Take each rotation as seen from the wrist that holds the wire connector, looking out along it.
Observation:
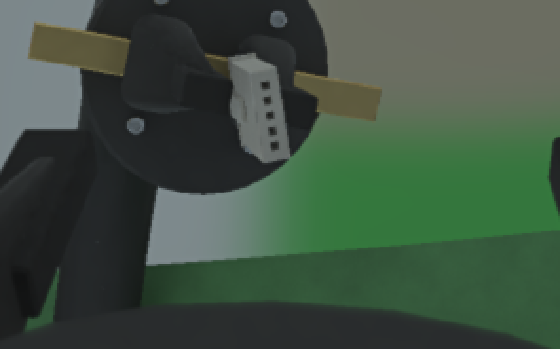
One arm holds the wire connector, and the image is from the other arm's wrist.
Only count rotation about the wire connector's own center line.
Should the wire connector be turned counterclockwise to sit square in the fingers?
yes
